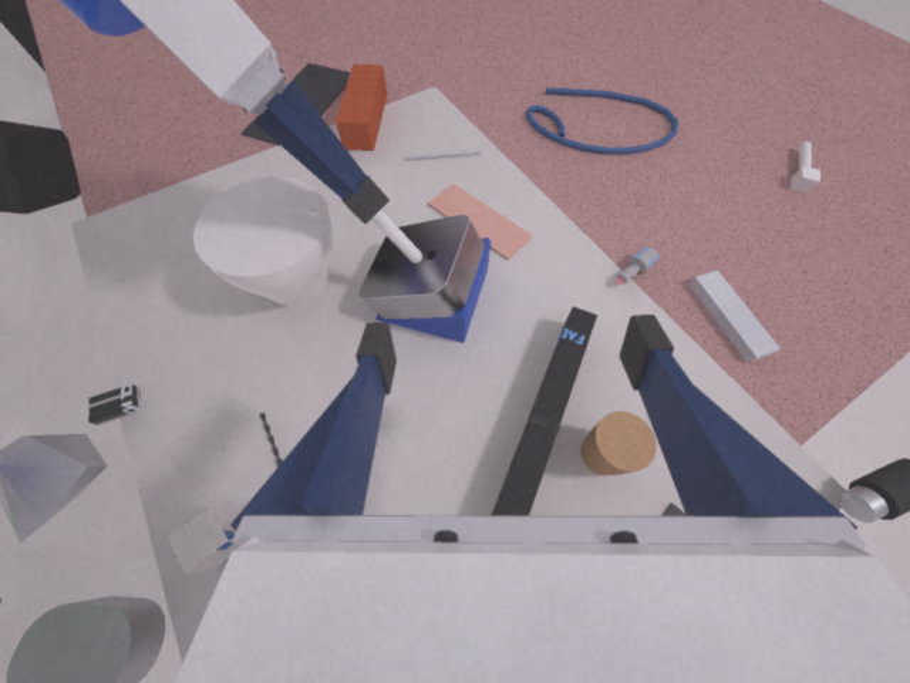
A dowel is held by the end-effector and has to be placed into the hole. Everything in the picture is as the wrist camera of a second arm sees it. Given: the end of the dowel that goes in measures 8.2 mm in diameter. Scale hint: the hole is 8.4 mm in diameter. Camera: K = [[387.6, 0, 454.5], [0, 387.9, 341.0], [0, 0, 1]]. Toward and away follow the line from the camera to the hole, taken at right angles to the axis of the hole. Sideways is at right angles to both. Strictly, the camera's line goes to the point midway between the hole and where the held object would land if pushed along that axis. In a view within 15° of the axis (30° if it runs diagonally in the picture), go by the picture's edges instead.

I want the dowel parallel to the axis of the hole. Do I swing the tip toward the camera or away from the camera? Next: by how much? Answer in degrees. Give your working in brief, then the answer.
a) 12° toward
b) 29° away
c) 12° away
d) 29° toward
If it were straight, the dowel would be seen about 56° from end-on
It's seen about 68° from end-on
Its rear end leans 68 - 56 = 12° away from the camera, so its tip points toward the camera
So: c
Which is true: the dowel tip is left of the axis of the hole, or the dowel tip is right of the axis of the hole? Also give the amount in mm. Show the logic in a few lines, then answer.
Tip at (419,260), hole at (431,254)
Gap along the axis ≈ 0.3 mm
Pushed straight in, it lands at (420,261)
Its miss has a component of 12.5 px left
Scale that way ≈ 1.56 px/mm
Offset = 12.5 / 1.56 = 8.0 mm
So: 8.0 mm left
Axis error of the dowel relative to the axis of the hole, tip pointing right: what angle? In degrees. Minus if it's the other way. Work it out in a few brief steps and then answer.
Tip at (419,260)
30 mm back along its center line: (387,226)
If it were straight, that would be at (392,226)
The difference has a component of 4.3 px left
At about 1.69 px/mm, that's 4.3 / 1.69 = 2.5 mm
Its rear end leans asin(2.5 / 30) = 5° that way, so its tip points right
So: 5
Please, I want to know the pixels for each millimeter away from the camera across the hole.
0.9
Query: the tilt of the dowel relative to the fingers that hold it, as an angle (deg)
0
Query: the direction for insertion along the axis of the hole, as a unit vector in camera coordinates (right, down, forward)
[0.46, 0.52, 0.72]
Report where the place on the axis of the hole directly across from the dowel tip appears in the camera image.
(430,254)
